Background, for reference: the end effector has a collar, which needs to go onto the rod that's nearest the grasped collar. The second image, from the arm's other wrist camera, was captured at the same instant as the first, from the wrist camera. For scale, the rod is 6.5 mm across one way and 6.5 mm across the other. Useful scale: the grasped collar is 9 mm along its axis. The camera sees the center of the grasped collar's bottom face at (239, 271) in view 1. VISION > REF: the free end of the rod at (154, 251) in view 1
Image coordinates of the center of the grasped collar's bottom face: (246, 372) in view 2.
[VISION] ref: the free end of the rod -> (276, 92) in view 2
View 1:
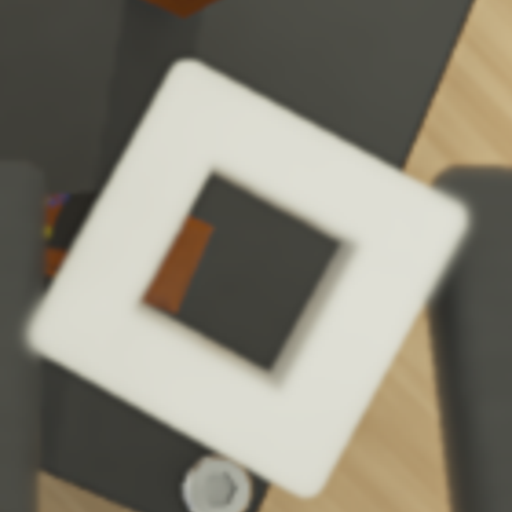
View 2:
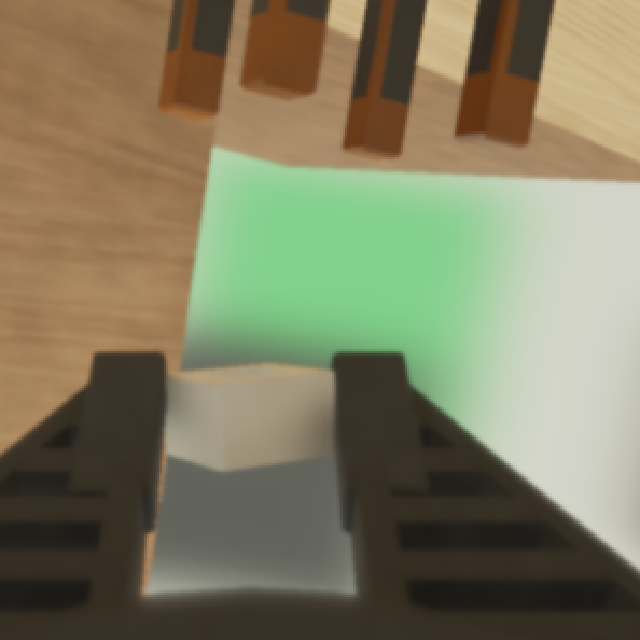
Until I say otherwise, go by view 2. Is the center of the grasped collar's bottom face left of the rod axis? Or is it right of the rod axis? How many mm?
1 mm right

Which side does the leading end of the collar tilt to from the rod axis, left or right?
Left

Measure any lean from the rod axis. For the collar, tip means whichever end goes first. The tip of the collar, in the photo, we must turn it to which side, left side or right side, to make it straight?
right

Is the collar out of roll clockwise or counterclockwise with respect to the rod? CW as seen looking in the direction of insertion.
Clockwise

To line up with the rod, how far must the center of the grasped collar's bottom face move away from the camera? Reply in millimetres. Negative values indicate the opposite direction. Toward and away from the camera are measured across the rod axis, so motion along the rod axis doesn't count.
0

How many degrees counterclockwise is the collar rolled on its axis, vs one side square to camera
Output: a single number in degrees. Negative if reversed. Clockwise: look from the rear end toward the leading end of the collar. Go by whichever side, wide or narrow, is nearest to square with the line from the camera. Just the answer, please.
-28

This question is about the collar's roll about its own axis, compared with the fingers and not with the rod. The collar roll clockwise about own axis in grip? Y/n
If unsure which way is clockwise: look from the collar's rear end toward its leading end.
Yes

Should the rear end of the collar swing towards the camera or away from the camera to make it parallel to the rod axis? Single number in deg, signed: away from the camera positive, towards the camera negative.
0
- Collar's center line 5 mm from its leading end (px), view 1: (243, 274)
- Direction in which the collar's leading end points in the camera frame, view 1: [0.06, 0.04, 1.00]
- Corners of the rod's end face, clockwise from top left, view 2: (245, 90), (264, 84), (309, 95), (287, 100)
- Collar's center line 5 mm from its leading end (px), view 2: (248, 416)
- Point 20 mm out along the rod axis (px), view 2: (248, 274)
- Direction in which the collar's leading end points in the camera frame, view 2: [-0.05, -0.99, -0.14]
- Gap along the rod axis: 31 mm
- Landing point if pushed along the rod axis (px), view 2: (290, 94)
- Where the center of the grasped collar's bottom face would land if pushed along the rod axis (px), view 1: (132, 256)

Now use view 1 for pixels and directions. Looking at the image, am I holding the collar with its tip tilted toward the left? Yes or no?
No

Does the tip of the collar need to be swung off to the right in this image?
No.
